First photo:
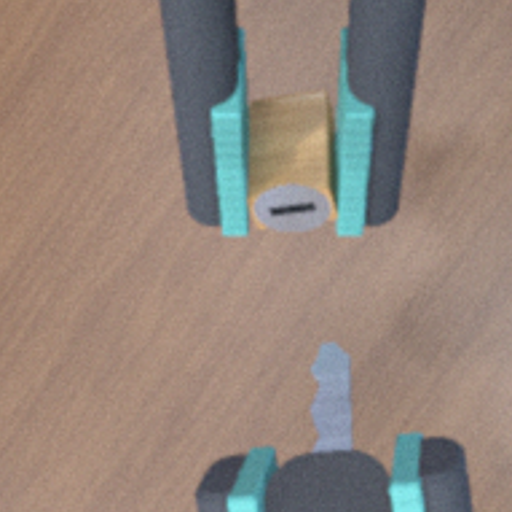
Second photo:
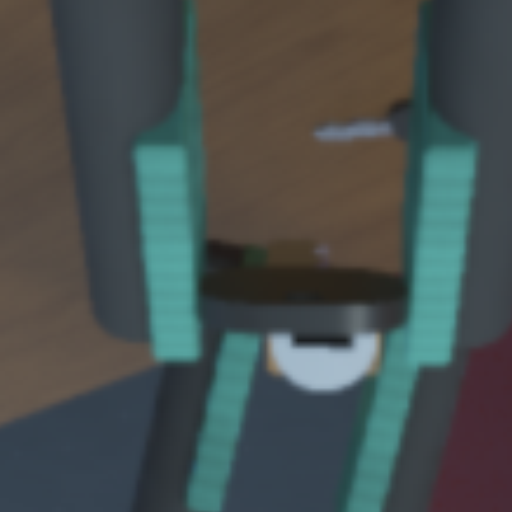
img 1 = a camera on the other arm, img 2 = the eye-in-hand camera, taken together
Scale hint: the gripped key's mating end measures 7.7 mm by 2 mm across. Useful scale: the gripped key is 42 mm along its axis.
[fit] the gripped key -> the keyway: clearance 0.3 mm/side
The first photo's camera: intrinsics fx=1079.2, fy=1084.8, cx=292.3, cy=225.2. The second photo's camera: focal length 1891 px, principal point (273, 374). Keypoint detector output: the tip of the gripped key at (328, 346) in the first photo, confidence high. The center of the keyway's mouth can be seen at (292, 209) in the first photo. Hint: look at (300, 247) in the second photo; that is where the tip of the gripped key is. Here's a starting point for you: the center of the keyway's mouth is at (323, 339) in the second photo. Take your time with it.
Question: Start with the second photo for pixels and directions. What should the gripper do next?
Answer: Move the gripped key 3.0 mm to the right and 15.5 mm toward the bottom of the picture. Then guide it straight in.
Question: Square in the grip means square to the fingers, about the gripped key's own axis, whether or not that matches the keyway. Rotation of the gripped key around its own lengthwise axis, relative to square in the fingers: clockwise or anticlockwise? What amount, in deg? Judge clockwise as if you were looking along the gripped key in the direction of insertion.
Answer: 0.0°
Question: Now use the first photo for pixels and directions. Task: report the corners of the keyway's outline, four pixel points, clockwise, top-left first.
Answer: (268, 207), (313, 201), (316, 210), (271, 216)
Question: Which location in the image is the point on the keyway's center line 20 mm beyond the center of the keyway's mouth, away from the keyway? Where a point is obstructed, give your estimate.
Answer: (292, 306)
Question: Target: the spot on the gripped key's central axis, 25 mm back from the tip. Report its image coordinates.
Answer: (329, 481)
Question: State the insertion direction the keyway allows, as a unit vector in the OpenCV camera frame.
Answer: [0.00, -0.81, 0.59]
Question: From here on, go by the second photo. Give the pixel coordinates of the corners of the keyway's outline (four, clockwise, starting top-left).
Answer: (292, 329), (355, 330), (355, 349), (292, 348)
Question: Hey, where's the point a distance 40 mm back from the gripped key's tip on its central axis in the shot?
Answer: (303, 317)
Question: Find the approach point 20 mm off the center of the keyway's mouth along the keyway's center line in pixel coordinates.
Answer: (325, 376)
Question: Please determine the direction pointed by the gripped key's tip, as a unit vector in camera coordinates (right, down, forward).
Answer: [0.01, -0.24, 0.97]
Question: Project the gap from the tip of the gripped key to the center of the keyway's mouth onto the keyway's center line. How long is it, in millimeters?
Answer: 19.2 mm
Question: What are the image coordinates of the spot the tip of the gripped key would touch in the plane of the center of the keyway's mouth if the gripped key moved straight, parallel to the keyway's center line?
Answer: (300, 220)
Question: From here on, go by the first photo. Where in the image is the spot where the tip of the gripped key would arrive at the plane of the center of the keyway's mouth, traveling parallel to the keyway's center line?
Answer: (327, 255)
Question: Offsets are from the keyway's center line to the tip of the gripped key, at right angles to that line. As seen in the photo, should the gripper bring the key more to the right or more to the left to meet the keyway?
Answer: It should bring it more to the left.
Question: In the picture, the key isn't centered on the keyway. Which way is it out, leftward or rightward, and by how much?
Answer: Rightward, 6.2 mm
